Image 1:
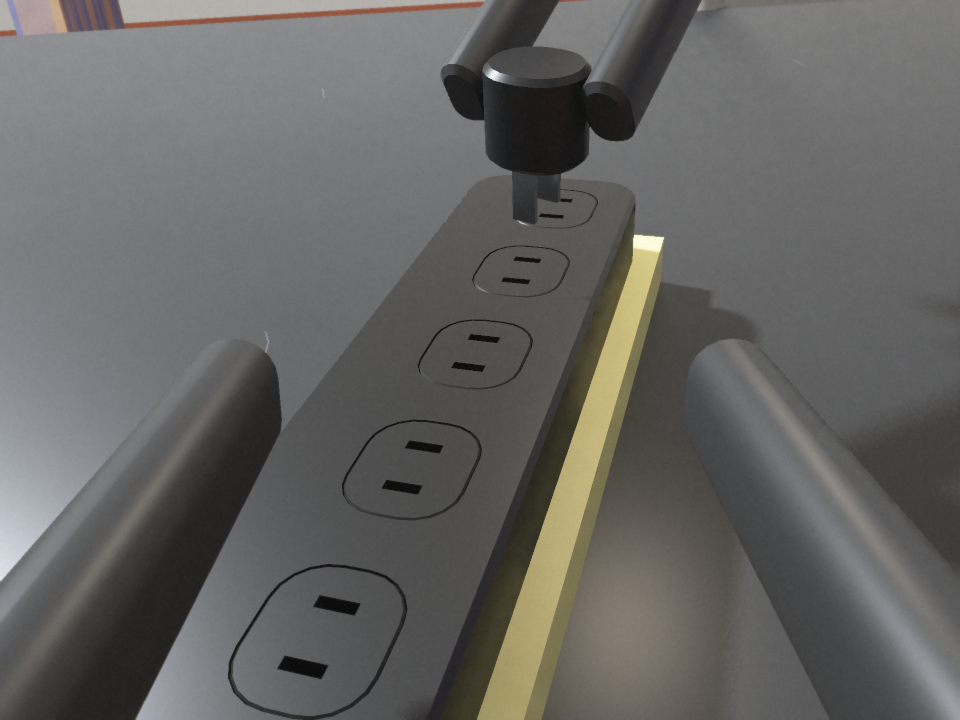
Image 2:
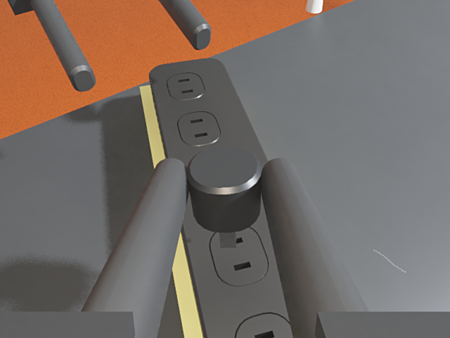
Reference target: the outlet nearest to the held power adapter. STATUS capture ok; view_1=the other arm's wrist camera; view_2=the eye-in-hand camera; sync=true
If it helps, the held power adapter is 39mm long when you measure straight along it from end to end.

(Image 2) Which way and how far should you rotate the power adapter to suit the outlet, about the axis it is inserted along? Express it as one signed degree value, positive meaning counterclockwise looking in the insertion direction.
+14.6°

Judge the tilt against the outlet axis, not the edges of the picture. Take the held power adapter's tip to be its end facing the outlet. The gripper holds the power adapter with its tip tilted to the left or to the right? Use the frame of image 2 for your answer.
The tip is tilted to the right.

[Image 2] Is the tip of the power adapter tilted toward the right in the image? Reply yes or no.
yes

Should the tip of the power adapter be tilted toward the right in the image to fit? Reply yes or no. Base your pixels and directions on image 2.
no

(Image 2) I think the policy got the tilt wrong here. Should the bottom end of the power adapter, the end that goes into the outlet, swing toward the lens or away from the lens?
away

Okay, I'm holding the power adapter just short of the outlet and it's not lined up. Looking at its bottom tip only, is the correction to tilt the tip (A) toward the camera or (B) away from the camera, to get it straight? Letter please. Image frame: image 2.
B

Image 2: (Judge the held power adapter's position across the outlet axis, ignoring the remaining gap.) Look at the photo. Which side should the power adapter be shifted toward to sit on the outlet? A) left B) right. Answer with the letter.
B

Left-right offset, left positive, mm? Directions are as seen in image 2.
4.5 mm

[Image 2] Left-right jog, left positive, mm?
-4.5 mm

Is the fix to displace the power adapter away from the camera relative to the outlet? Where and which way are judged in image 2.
Yes
